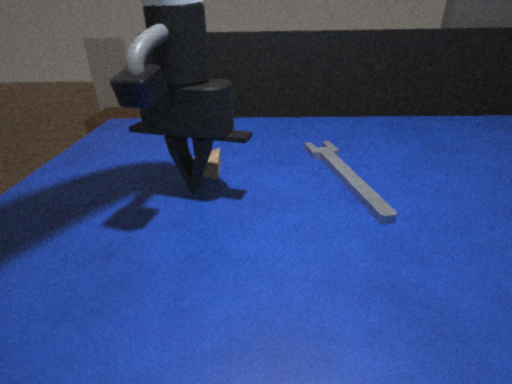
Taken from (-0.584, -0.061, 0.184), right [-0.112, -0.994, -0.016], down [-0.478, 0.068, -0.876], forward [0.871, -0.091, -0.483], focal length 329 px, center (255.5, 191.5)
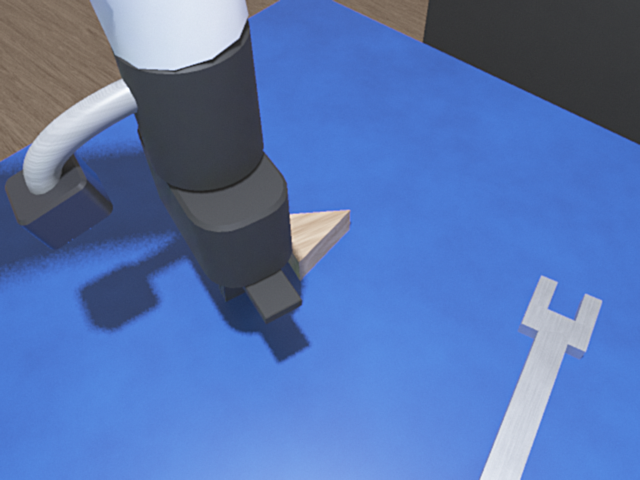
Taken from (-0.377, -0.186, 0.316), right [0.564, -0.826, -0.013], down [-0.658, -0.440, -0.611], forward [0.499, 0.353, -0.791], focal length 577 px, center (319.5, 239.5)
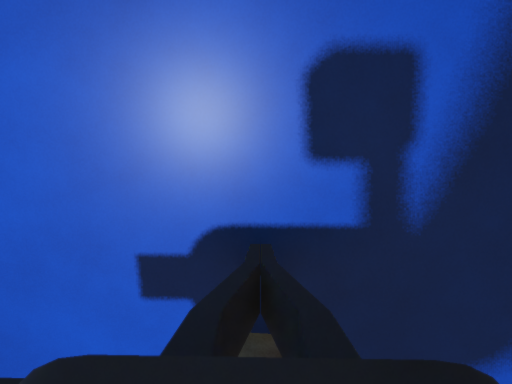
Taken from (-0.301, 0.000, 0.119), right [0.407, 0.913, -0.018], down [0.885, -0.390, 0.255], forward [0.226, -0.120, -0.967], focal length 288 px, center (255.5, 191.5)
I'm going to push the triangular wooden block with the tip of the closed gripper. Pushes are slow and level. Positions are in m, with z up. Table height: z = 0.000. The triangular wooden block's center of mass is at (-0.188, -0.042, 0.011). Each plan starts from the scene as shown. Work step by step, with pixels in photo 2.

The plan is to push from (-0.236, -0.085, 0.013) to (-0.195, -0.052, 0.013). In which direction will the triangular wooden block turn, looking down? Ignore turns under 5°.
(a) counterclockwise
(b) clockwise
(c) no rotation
Center of mass: (306, 238)
Path: (320, 320) to (313, 249)
Looking along the push, its line passes 0.003 m right of the center of mass.
The fingertip meets that side 47° from head-on, so it slides along it, and the force ends up left of the center of mass.
That turns it clockwise.
Answer: b

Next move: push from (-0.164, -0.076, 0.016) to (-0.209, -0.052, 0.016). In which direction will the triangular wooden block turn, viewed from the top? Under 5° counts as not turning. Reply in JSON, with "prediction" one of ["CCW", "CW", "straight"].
Center of mass: (306, 238)
Path: (369, 232) to (300, 262)
Looking along the push, its line passes 0.019 m left of the center of mass.
Pushing on the left turns it clockwise.
Answer: {"prediction": "CW"}

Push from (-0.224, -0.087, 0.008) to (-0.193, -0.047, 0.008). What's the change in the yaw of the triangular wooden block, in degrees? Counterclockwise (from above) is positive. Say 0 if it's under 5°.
Center of mass: (306, 238)
Path: (333, 312) to (308, 249)
Looking along the push, its line passes 0.001 m left of the center of mass.
The fingertip meets that side 34° from head-on, so it slides along it, and the force ends up left of the center of mass.
That turns it clockwise.
Answer: -20

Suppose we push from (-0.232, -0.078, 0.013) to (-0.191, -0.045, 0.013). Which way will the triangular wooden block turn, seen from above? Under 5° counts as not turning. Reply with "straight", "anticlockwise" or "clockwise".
Center of mass: (306, 238)
Path: (313, 310) to (307, 241)
The line of the push goes through the center of mass.
The fingertip meets that side 47° from head-on, so it slides along it, and the force ends up left of the center of mass.
That turns it clockwise.
Answer: clockwise

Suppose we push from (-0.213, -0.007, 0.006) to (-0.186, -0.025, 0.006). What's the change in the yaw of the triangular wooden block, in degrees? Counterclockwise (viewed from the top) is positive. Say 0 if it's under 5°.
Center of mass: (306, 238)
Path: (243, 243) to (288, 229)
Looking along the push, its line passes 0.015 m left of the center of mass.
Pushing on the left turns it clockwise.
Answer: -36
